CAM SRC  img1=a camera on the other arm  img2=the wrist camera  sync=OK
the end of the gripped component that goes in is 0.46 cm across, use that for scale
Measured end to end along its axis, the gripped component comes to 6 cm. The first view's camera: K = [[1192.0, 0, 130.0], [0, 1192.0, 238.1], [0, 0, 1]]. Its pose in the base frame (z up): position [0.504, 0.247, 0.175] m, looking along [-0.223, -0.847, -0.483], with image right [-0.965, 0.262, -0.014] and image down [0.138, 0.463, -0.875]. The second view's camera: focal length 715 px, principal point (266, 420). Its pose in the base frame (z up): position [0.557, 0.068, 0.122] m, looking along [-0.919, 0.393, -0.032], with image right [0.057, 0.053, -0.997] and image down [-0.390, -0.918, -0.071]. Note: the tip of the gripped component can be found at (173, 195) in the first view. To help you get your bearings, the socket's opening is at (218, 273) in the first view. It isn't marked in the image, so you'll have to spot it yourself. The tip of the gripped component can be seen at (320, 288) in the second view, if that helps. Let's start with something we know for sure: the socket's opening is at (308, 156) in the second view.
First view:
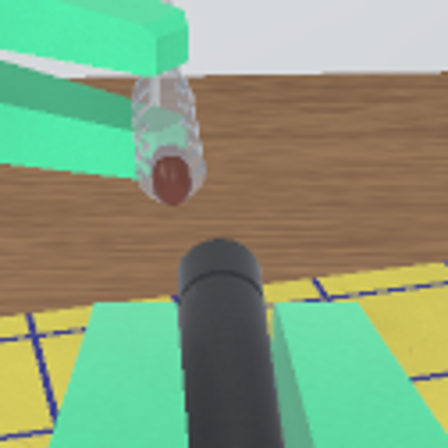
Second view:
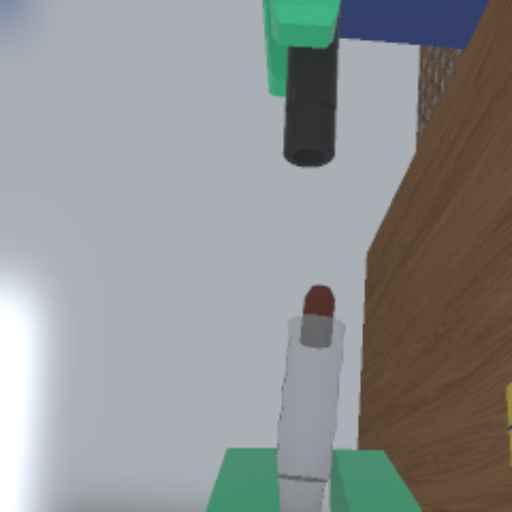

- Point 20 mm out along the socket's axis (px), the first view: (212, 187)
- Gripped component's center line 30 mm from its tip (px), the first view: (161, 88)
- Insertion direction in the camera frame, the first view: [-0.03, 0.46, -0.89]
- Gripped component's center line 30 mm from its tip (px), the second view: (300, 490)
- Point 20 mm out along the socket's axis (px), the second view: (304, 280)
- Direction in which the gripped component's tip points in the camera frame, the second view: [0.11, -0.98, 0.17]
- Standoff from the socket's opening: 22.5 mm
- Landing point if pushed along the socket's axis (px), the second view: (326, 144)
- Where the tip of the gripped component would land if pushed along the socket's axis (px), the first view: (173, 292)

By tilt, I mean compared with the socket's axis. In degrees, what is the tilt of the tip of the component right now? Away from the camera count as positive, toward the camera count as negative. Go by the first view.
+4.0°

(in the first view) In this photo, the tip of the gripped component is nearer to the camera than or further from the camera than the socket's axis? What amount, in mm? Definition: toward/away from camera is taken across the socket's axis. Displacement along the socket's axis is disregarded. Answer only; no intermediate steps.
Further, 2.0 mm

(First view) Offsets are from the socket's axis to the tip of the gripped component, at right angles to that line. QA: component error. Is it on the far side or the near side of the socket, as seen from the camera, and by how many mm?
Far side, 2.0 mm

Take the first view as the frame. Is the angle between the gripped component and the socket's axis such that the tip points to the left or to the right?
Right

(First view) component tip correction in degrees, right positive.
-3.0

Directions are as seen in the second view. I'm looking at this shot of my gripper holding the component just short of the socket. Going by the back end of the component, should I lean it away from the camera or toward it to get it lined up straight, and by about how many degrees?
Away from the camera, 3.6°

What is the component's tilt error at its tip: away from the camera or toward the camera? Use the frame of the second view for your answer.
The tip is off by 3.6° away from the camera.
